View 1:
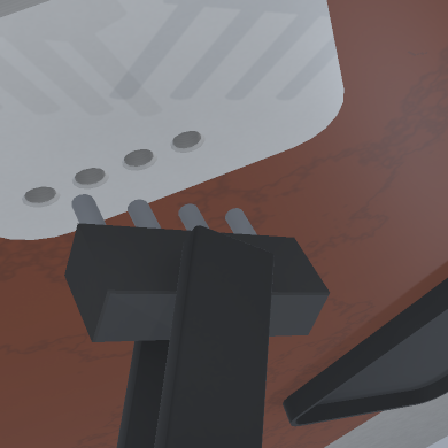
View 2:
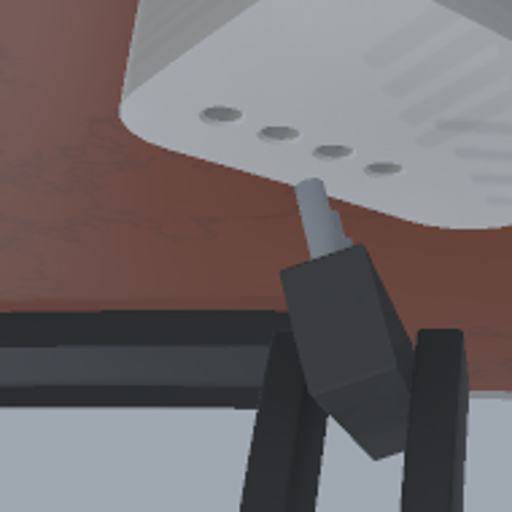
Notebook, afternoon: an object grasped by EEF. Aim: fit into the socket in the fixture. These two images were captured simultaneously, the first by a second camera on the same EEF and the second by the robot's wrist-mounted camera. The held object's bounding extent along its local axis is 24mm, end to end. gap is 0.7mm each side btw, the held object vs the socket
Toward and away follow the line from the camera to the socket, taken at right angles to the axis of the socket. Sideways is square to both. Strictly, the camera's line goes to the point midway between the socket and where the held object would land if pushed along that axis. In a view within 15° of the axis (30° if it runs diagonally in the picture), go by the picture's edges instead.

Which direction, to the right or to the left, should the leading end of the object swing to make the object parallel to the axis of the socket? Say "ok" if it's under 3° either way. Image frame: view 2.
Right

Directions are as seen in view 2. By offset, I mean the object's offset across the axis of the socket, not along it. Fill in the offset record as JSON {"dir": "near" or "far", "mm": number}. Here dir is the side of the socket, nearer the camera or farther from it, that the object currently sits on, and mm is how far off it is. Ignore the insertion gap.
{"dir": "far", "mm": 2.8}

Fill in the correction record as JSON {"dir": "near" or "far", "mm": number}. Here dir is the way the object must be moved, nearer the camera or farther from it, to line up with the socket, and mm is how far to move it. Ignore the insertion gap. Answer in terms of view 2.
{"dir": "near", "mm": 2.8}

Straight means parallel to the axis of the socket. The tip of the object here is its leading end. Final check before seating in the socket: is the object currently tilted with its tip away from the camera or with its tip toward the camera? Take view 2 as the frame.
It is tilted with its tip 10° away from the camera.

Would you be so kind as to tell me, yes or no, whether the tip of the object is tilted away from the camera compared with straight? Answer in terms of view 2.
Yes

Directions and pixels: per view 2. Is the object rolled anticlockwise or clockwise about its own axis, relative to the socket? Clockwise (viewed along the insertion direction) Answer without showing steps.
Clockwise

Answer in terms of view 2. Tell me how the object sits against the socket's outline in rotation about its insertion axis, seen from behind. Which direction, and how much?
Clockwise, 41 degrees
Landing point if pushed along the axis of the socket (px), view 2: [338, 155]
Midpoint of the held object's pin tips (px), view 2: [332, 230]
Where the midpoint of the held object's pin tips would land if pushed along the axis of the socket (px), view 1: [144, 158]
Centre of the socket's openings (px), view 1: [115, 169]
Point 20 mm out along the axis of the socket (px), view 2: [294, 309]
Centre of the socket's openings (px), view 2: [307, 144]
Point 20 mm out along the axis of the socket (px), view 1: [156, 279]
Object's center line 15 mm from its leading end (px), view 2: [362, 345]
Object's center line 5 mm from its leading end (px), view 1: [174, 230]
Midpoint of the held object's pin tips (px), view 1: [163, 209]
